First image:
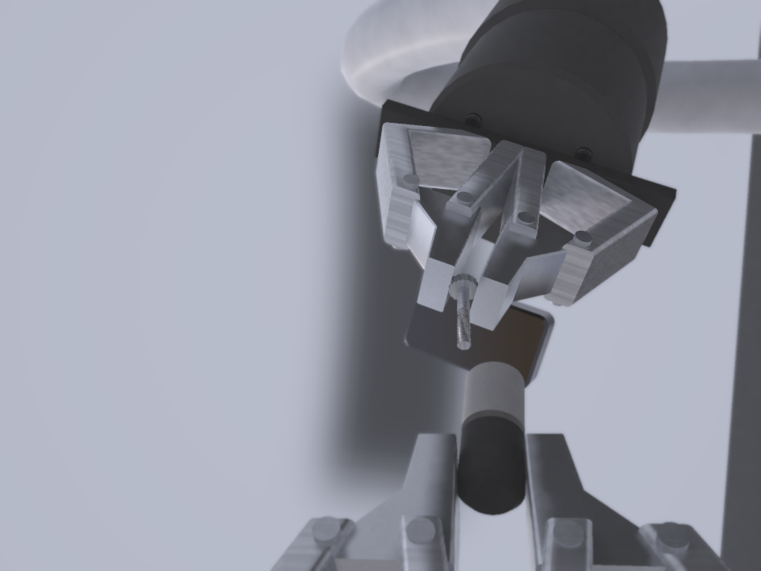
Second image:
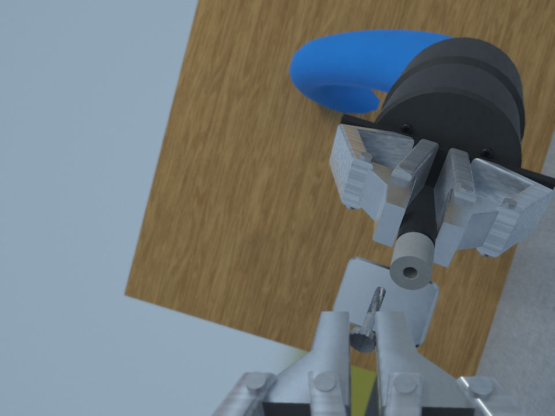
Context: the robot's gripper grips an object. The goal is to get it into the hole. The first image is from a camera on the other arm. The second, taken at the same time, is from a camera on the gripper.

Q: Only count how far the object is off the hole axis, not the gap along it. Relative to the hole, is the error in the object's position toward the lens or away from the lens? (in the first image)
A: Toward the lens
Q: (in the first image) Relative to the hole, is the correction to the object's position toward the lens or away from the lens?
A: Away from the lens
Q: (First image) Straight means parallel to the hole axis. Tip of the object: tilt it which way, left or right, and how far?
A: 4° to the left
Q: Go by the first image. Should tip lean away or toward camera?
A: toward
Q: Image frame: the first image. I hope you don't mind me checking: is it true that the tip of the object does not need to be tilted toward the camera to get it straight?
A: No
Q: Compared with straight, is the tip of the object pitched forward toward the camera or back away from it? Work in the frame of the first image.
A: The tip is pitched back away from the camera.
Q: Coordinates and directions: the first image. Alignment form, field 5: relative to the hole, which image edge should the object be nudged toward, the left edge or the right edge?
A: Right edge
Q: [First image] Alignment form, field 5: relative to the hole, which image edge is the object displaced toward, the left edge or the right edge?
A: Left edge
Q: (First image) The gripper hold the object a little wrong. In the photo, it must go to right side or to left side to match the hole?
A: Right side
